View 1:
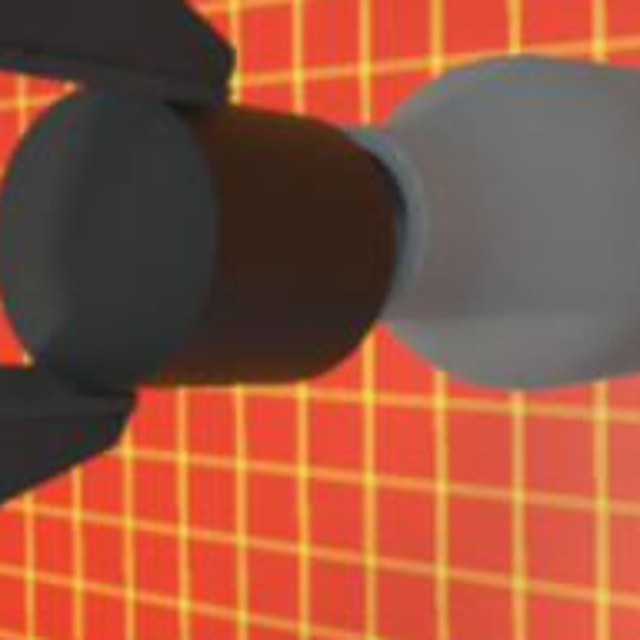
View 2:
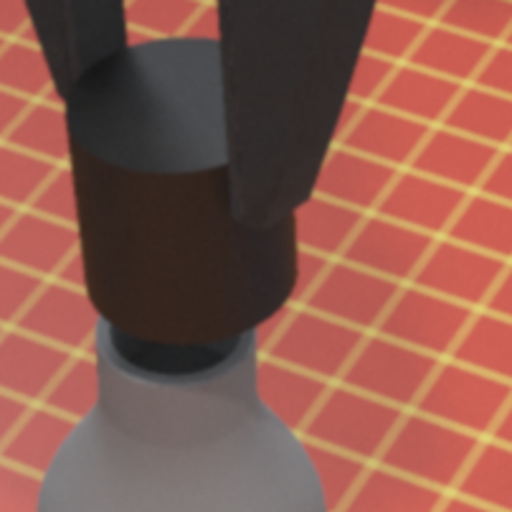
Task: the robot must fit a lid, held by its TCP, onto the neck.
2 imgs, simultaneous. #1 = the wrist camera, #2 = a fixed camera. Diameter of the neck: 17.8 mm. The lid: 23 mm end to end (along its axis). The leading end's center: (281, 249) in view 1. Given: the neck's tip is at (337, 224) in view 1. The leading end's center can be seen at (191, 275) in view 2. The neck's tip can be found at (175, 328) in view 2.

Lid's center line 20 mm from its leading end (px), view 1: (120, 238)
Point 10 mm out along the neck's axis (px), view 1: (267, 225)
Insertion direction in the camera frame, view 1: [0.70, -0.03, 0.71]
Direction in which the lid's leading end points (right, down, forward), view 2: [0.07, 0.72, 0.69]
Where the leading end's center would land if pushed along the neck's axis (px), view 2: (192, 333)
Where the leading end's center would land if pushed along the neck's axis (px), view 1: (340, 247)
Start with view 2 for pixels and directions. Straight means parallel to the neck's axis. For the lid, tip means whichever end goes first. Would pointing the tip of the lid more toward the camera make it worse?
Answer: Yes
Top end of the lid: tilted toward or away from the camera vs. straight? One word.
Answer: away
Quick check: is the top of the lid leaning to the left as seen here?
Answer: Yes.
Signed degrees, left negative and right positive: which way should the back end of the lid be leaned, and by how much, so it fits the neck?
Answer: +3°
